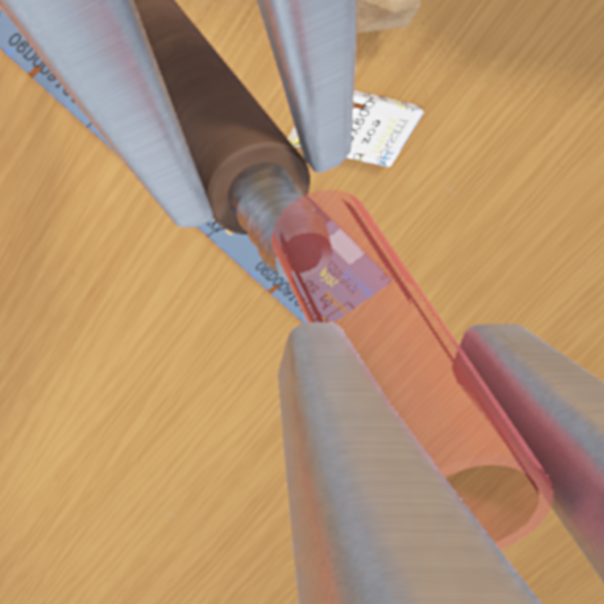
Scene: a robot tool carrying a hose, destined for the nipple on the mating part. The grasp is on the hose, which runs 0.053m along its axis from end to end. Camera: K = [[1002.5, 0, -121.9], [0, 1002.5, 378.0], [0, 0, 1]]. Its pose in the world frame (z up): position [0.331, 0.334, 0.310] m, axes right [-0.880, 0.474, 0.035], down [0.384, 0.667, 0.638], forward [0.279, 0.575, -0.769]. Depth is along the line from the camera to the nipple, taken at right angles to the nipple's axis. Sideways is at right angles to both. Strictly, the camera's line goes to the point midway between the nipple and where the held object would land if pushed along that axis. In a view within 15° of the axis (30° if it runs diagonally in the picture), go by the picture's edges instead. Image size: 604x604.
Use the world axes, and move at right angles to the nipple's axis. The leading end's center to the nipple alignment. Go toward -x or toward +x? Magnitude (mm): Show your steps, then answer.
Move to the right ≈ -3.4 mm, along [-0.97, -0.23, -0.01]
Move further from the camera ≈ 3.0 mm, along [-0.22, 0.97, 0.10]
x: -3.4 × -0.97 + 3.0 × -0.22 = 2.6 mm
Answer: +x, 2.6 mm
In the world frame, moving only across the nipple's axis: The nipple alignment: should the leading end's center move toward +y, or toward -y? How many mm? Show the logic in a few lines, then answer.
Move to the right ≈ -3.4 mm, along [-0.97, -0.23, -0.01]
Move further from the camera ≈ 3.0 mm, along [-0.22, 0.97, 0.10]
y: -3.4 × -0.23 + 3.0 × 0.97 = 3.7 mm
Answer: +y, 3.7 mm
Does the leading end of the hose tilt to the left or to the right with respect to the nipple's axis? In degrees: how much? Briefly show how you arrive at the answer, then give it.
Leading end at (319,230)
50 mm back along its center line: (464,484)
If it were straight, that would be at (504,481)
The difference has a component of 35.1 px to the left
At about 12.19 px/mm, that's 35.1 / 12.19 = 2.9 mm
Its rear end leans asin(2.9 / 50) = 3° that way, so its leading end points to the right
Answer: right, 3°
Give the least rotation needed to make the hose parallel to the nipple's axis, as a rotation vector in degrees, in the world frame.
[-1, -4, 0]
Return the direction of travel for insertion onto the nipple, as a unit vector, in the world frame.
[-0.01, 0.10, -0.99]
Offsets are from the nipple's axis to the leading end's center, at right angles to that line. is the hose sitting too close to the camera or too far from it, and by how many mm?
too close to the camera, 3.0 mm
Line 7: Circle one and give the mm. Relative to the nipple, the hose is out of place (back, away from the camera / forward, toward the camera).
Forward, toward the camera, 3.0 mm
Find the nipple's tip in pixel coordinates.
(304,257)
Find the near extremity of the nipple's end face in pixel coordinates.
(290,238)
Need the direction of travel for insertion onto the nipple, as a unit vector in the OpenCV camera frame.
[0.03, -0.57, 0.82]
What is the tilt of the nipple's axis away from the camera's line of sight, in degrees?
35°
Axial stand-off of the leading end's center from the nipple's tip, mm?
1.2 mm
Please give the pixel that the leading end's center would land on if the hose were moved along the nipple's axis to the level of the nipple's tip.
(316,226)
